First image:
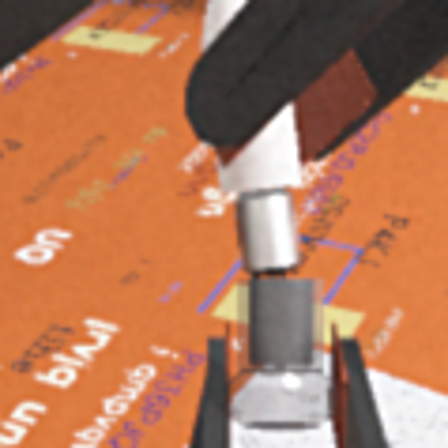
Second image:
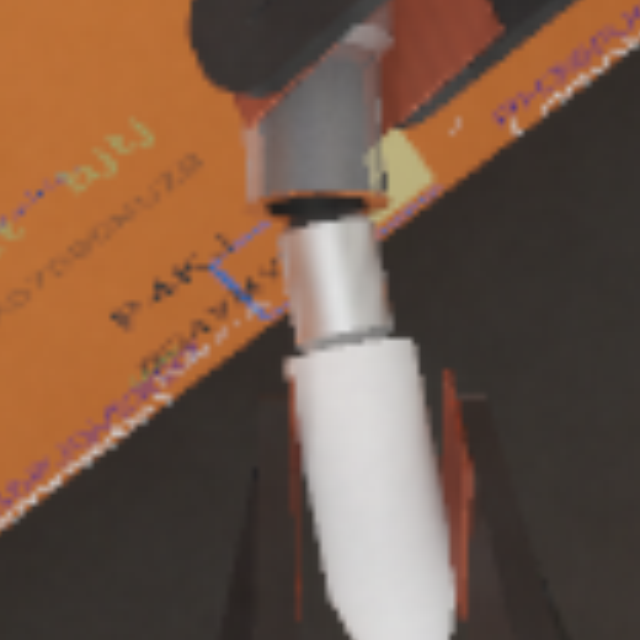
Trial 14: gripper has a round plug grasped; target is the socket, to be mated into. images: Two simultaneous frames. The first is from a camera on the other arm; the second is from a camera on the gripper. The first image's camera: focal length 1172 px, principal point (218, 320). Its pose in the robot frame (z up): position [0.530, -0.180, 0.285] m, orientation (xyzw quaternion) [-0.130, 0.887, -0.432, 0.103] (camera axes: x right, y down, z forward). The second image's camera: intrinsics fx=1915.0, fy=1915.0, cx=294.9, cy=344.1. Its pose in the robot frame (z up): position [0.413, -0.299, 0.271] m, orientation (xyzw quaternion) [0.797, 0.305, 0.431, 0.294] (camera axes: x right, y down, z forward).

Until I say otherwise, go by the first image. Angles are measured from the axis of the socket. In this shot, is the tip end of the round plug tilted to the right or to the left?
It's tilted to the right.

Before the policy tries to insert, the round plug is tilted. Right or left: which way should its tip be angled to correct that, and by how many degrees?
Left, 7.8 degrees

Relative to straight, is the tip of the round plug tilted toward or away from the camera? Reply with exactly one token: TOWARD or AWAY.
AWAY

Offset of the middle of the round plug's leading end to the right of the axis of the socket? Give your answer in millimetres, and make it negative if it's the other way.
-1.4

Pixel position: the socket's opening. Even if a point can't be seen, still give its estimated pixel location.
(281, 278)

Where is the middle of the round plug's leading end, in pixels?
(272, 274)

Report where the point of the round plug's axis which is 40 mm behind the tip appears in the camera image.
(239, 27)

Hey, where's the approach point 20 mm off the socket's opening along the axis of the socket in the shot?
(281, 155)

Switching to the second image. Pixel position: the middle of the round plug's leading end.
(322, 215)

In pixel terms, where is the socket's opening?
(316, 206)

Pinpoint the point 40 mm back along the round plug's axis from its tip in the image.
(397, 605)

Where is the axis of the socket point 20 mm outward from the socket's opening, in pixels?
(326, 403)

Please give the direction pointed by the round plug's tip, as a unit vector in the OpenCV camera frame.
[-0.19, -0.98, 0.08]

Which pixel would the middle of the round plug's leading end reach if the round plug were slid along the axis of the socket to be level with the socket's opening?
(321, 208)

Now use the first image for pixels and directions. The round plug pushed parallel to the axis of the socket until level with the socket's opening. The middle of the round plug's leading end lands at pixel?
(272, 278)

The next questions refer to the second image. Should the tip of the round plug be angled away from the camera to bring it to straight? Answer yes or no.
yes

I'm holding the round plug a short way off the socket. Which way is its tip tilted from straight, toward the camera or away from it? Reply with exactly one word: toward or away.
toward
